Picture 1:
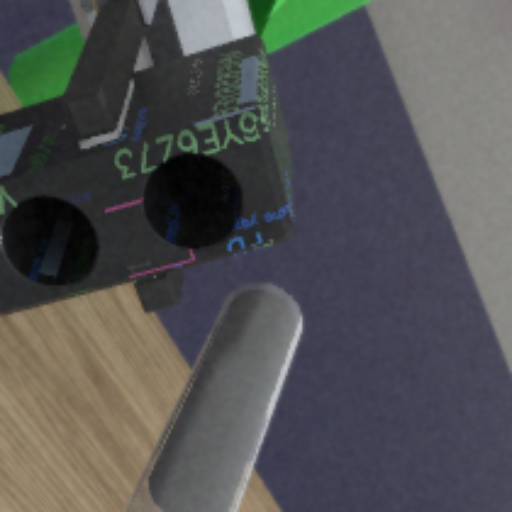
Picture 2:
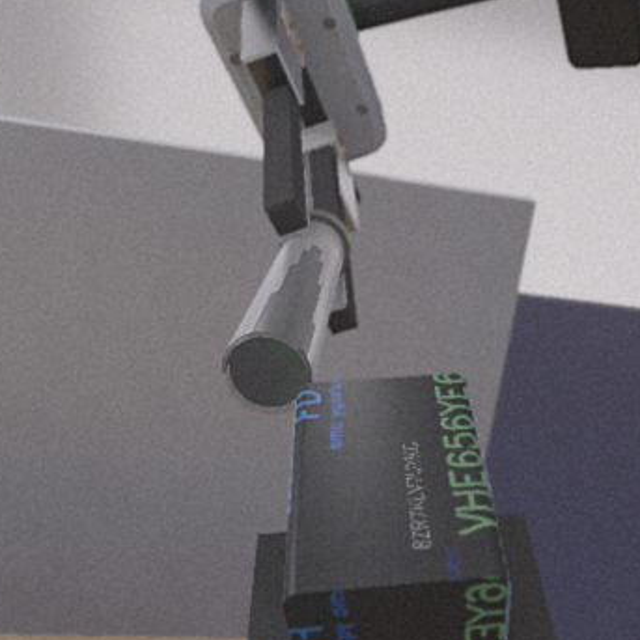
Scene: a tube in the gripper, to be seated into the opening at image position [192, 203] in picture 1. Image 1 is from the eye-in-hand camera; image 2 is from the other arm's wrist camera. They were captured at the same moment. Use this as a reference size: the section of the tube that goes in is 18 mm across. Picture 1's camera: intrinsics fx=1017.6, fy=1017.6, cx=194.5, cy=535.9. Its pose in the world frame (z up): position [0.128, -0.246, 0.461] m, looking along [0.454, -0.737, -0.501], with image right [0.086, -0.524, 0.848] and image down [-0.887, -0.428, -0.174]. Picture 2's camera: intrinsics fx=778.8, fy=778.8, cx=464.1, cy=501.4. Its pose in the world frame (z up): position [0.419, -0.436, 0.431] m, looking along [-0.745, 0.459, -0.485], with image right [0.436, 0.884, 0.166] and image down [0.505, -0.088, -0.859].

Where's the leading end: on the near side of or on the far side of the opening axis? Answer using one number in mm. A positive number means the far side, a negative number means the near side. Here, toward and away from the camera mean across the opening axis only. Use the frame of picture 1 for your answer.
+17.9

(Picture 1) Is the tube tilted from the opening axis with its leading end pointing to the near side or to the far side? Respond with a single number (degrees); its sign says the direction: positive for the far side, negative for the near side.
-1

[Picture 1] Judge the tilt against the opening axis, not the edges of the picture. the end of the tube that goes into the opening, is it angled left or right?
right

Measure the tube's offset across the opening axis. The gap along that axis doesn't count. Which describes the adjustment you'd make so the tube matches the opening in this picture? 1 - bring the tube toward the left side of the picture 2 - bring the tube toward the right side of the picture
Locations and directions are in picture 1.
1

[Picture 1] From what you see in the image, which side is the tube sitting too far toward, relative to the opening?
The right
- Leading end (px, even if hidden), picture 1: (263, 317)
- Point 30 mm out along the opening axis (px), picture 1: (183, 269)
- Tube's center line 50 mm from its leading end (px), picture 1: (205, 454)
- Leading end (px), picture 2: (266, 376)
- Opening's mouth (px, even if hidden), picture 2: (386, 456)
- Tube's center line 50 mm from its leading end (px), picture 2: (295, 301)
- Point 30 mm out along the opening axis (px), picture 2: (379, 371)
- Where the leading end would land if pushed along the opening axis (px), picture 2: (261, 423)
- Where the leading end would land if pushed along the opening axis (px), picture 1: (263, 282)
